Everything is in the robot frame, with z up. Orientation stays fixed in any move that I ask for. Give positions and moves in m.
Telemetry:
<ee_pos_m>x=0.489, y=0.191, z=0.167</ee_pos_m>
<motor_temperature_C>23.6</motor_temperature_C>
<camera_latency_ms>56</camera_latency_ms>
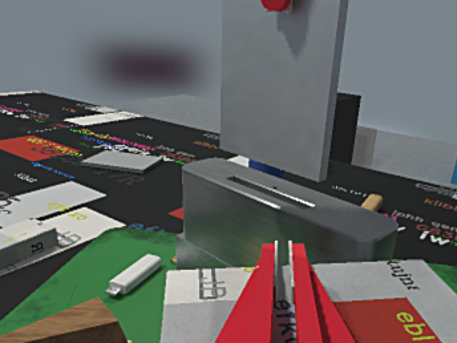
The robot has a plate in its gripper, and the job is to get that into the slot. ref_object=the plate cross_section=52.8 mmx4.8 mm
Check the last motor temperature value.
23.6 C
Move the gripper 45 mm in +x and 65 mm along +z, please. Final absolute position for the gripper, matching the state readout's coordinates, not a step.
x=0.534, y=0.191, z=0.232
